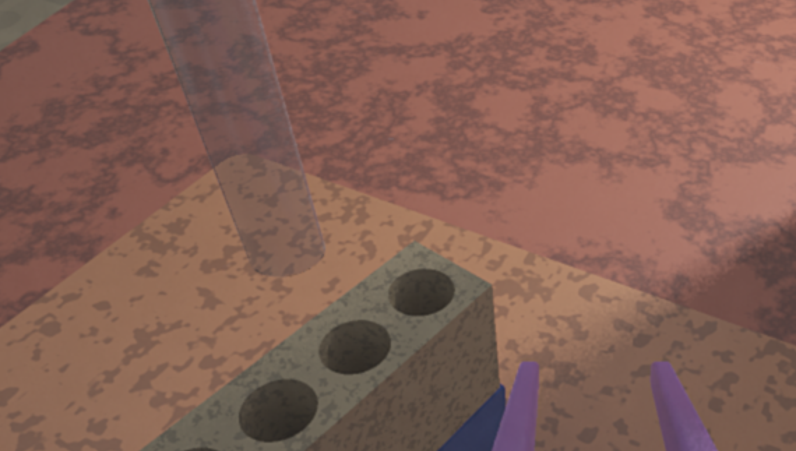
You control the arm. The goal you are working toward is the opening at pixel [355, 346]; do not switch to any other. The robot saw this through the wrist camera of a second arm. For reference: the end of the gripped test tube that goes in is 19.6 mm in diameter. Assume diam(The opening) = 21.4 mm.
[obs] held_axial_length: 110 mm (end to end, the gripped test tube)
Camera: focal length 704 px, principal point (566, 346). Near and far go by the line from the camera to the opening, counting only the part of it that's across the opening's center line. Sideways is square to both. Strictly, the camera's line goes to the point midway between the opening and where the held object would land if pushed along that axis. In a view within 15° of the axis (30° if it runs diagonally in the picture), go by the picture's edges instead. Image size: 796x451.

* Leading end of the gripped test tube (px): (288, 256)
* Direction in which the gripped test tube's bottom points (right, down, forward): [-0.01, 0.71, 0.71]

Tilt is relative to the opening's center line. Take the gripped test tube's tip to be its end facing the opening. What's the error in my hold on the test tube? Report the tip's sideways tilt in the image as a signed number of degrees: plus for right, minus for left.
-2°

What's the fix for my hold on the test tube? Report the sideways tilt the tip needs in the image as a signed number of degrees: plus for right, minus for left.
2°

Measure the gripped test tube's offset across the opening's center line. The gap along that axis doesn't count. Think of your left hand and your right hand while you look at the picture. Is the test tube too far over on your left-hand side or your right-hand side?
It's too far over on the left-hand side.
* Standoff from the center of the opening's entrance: 33 mm

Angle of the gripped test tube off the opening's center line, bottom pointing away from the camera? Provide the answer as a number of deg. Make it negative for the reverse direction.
-5

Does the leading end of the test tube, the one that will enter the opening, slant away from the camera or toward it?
toward
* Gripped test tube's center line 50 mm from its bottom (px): (227, 72)

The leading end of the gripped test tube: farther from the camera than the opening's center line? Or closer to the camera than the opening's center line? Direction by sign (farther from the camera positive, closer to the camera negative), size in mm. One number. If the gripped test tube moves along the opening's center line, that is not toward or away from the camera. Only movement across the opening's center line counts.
8

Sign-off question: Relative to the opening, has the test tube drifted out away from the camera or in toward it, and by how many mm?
Out away from the camera, 8 mm
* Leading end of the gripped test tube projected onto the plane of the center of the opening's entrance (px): (319, 336)
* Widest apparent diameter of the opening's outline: 74 px
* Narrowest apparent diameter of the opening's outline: 53 px
